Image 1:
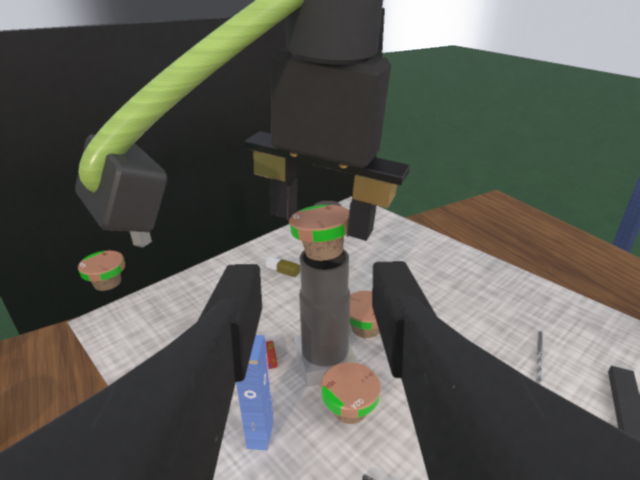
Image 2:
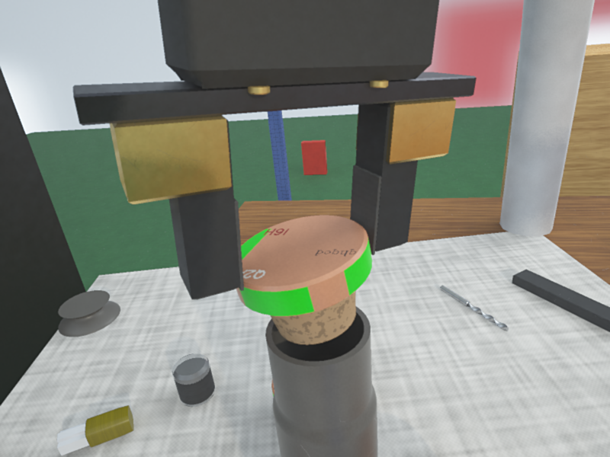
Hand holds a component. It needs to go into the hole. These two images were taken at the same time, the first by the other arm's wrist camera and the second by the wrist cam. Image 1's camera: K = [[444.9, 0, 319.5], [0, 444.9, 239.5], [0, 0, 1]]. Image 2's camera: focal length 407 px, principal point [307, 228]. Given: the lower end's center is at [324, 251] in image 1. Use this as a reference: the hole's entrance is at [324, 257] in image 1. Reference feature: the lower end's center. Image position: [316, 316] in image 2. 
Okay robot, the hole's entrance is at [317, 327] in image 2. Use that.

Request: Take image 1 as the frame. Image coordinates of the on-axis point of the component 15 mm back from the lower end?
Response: [322, 233]

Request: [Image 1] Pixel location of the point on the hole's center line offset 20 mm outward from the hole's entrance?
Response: [324, 234]

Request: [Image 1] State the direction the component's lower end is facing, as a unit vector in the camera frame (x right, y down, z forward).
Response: [0.11, 0.90, 0.43]

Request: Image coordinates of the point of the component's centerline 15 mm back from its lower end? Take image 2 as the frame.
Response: [306, 281]

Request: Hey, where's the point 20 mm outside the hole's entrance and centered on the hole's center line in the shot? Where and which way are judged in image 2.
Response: [313, 280]

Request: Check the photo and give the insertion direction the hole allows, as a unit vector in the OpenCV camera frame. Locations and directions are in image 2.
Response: [0.09, 0.90, 0.43]

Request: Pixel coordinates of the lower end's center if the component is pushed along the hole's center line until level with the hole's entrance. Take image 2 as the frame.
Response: [317, 327]

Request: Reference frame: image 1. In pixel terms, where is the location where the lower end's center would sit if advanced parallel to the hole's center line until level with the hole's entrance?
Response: [324, 257]

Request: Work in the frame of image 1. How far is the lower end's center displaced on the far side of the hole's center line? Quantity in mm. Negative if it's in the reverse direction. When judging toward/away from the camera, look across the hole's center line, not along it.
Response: 0

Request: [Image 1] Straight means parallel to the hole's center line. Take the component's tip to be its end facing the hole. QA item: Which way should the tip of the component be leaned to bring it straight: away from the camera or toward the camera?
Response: The tip should be leaned 6° away from the camera.
